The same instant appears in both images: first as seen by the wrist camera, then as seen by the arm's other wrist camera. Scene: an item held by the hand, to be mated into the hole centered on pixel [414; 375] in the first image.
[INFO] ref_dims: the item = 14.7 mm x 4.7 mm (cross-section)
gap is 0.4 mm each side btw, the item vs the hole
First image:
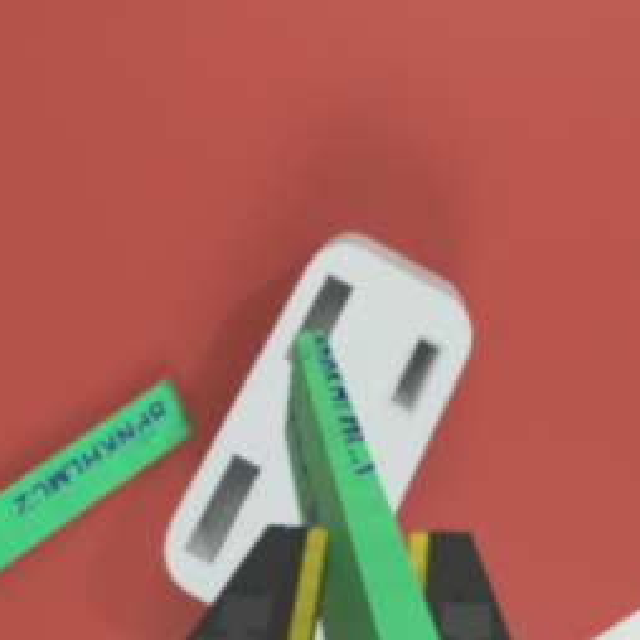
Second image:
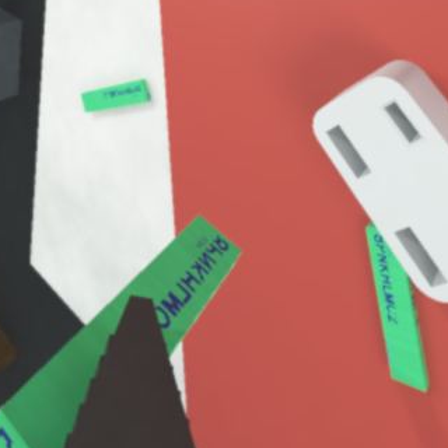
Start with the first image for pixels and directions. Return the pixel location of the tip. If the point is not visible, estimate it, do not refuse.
(304, 379)
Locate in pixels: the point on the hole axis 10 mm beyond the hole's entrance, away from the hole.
(415, 386)
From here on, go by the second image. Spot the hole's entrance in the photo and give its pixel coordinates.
(401, 123)
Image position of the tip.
(217, 237)
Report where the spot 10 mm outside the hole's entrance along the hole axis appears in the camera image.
(393, 133)
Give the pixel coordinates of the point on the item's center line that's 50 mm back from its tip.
(110, 364)
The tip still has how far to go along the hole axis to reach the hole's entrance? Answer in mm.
84 mm
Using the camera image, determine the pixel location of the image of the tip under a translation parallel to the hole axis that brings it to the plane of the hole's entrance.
(336, 129)
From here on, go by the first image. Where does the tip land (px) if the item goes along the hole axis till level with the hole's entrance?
(343, 287)
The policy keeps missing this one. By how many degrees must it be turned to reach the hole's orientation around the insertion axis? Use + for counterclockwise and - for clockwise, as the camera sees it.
-25°
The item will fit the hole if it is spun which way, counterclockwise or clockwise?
clockwise
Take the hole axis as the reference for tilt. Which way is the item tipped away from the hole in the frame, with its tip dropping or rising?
rising
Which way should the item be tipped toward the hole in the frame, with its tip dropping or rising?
dropping
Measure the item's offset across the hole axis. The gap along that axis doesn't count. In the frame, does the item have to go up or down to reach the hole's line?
It has to go down in the frame.
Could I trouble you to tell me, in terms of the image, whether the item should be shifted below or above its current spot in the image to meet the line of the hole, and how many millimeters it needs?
Below, 20 mm
